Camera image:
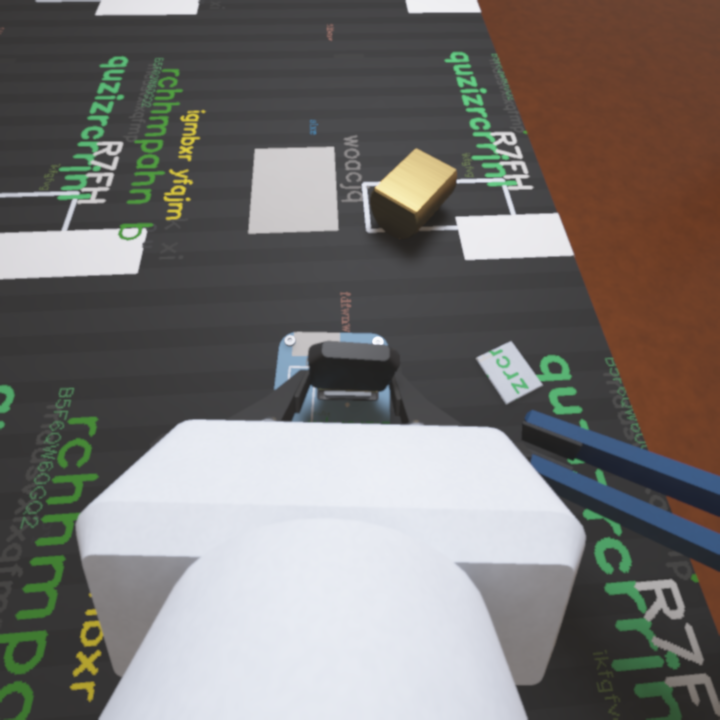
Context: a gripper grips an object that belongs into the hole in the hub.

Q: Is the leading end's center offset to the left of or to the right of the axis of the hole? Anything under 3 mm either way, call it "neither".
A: neither

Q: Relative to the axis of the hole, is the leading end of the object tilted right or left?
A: Left

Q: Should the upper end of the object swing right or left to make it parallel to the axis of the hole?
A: Left

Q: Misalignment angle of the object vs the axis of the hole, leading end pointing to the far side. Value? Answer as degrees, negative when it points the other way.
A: -1.0

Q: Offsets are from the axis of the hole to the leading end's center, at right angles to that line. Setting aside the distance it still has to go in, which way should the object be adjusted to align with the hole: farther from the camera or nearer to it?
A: Nearer

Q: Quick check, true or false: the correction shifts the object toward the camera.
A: True

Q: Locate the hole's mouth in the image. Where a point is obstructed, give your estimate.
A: (347, 393)

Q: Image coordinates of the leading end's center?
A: (347, 385)

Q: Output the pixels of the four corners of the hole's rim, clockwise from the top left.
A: (318, 386), (377, 387), (377, 399), (317, 398)

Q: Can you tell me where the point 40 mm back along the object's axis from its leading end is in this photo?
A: (356, 350)

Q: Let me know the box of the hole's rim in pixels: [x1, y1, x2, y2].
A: [317, 386, 377, 399]

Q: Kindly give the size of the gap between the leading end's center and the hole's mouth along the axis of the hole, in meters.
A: 0.008 m

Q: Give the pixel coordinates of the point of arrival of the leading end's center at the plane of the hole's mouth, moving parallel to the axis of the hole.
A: (347, 390)

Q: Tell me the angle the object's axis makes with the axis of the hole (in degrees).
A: 5.5°
